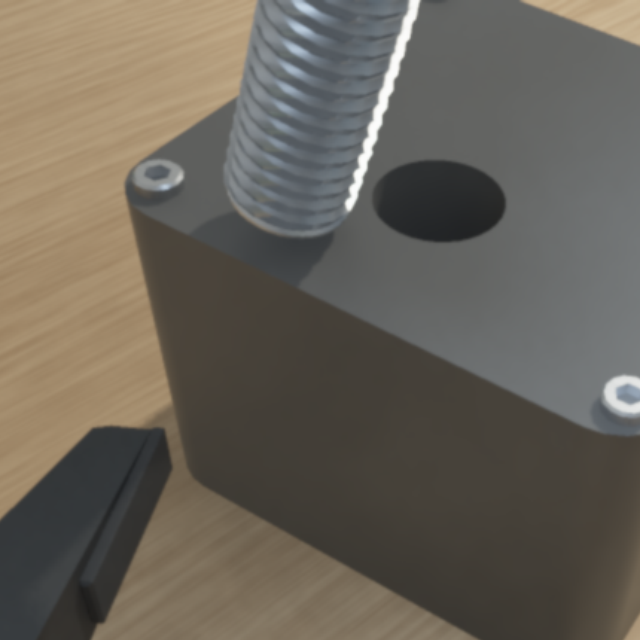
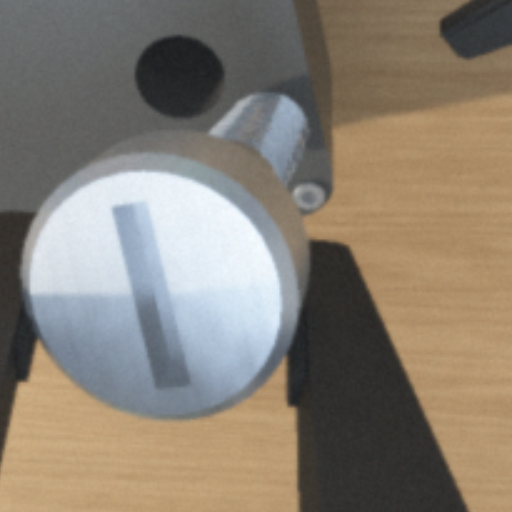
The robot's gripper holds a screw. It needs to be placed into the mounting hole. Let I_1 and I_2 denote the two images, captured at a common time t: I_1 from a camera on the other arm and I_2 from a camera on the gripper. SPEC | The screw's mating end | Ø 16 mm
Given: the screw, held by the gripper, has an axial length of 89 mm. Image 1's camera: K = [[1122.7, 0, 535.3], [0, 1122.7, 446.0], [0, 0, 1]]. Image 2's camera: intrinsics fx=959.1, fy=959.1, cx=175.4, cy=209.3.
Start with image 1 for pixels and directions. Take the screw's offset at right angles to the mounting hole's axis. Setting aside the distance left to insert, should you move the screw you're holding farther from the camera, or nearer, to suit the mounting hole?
Farther

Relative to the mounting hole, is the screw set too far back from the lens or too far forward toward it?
Too far forward toward the lens, 4.2 mm.

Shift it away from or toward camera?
Away

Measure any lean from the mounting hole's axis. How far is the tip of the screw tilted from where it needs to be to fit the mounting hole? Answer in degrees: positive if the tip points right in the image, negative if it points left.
-15°

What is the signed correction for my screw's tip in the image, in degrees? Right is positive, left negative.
15°

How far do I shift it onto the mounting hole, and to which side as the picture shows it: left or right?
18.9 mm to the right

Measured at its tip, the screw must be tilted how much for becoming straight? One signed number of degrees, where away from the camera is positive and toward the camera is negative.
-9°

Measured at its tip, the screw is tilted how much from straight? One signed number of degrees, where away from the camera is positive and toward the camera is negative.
+9°

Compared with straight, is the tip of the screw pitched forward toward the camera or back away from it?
The tip is pitched back away from the camera.
